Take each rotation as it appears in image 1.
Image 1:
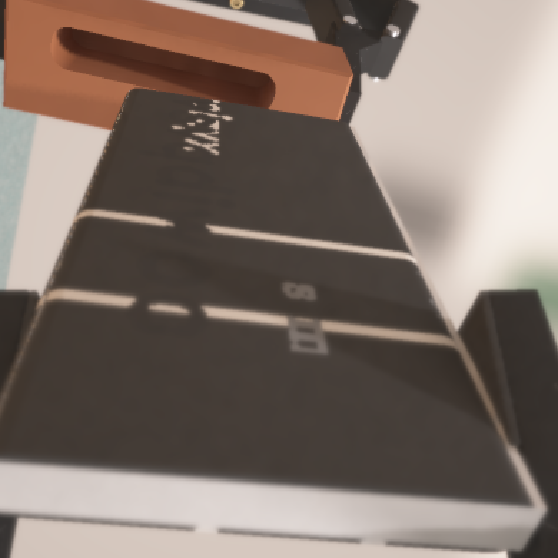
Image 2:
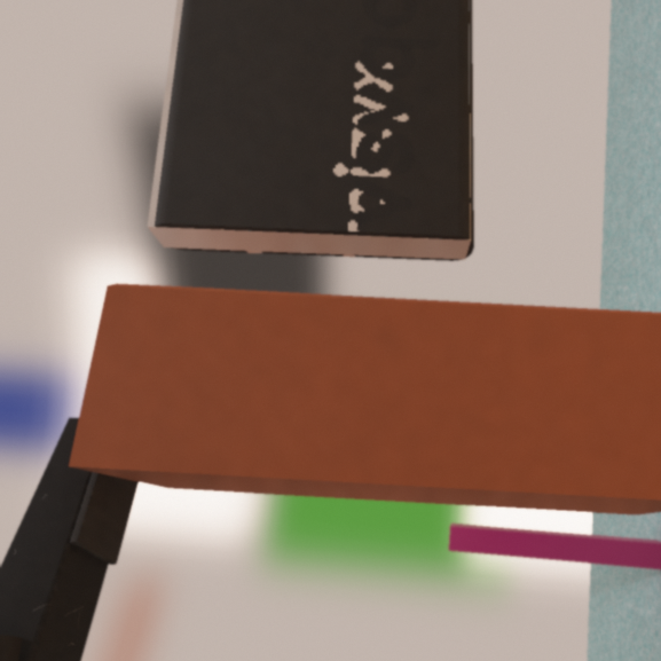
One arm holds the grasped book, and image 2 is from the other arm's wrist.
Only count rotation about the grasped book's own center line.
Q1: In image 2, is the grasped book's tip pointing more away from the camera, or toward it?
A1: Toward

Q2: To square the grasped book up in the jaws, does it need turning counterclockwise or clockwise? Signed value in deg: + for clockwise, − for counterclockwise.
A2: -10

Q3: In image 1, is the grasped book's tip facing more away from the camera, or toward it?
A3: Away
